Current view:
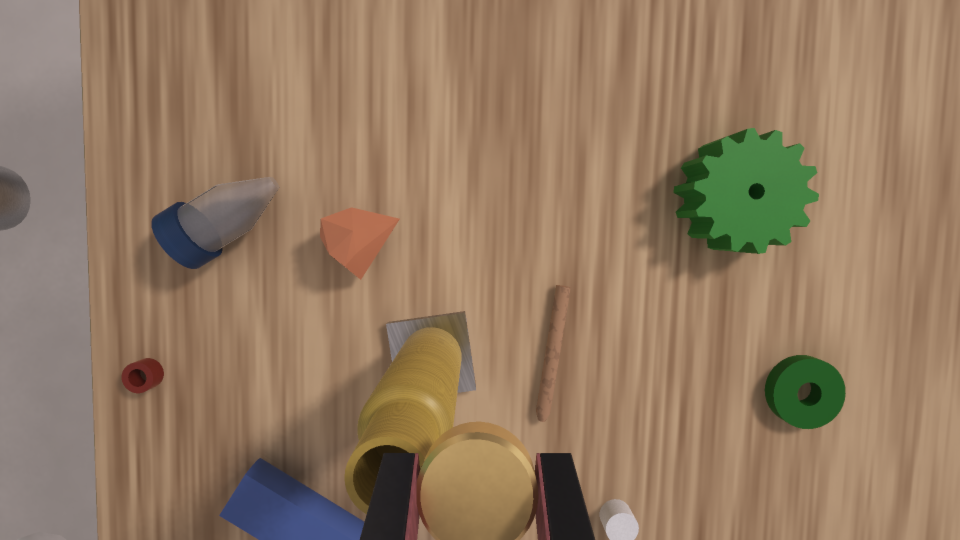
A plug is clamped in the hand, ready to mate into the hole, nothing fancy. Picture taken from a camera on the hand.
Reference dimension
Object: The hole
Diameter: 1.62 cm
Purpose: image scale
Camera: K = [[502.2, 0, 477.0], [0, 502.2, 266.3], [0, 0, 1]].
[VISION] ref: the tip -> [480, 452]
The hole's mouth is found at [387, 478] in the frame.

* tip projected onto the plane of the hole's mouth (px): [480, 445]
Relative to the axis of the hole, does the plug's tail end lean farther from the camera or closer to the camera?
closer
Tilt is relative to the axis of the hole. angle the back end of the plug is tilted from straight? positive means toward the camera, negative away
+6°
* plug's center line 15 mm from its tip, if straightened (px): [480, 485]
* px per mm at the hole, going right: 4.3
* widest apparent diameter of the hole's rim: 69 px
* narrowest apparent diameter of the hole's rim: 66 px
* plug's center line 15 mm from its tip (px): [478, 477]
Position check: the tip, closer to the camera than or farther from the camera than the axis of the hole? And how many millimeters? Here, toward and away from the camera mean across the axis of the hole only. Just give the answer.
11.9 mm closer
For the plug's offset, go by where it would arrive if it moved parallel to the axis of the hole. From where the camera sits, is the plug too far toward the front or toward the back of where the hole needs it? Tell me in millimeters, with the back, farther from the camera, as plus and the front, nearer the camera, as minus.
-11.9 mm
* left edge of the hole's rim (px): [353, 472]
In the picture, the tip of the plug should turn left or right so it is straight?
left
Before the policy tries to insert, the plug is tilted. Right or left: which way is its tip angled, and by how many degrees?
Right, 3 degrees
